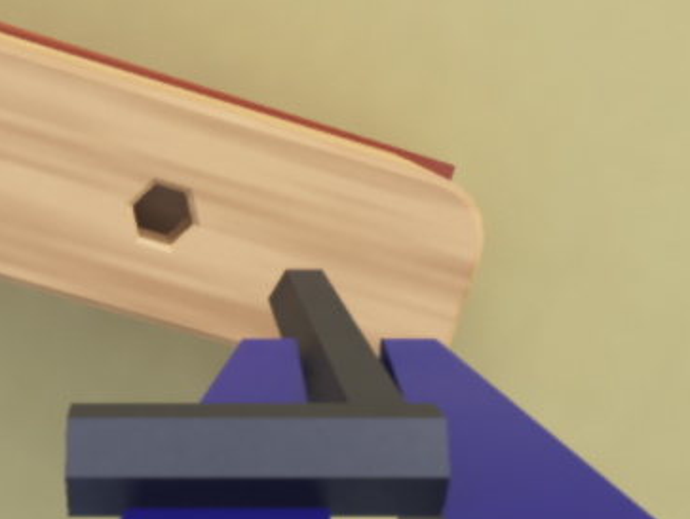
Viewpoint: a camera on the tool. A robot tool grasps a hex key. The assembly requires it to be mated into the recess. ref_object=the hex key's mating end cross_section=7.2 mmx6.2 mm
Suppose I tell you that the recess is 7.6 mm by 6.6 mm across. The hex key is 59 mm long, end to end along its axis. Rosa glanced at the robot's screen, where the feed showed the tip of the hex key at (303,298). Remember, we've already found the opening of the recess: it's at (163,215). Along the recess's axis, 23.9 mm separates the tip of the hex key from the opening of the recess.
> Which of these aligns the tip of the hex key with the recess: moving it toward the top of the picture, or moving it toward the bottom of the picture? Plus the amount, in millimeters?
up, 5.0 mm
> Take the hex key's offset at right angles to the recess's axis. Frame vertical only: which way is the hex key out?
Toward the bottom
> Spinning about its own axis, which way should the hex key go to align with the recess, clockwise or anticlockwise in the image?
It should go clockwise.
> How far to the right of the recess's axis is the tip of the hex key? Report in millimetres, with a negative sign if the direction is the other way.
12.9
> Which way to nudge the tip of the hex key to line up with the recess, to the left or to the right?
left
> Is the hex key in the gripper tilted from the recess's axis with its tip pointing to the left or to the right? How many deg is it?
right, 3 degrees
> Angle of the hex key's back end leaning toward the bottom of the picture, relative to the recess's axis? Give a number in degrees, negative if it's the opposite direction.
-1
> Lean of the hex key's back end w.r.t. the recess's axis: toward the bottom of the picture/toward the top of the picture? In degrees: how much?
up, 1 degree
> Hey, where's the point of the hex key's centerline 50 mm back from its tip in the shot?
(369,436)
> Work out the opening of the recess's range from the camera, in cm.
16.3 cm
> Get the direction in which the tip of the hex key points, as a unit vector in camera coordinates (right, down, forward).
[0.00, -0.17, 0.99]
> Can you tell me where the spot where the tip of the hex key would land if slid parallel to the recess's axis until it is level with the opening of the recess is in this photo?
(273,257)
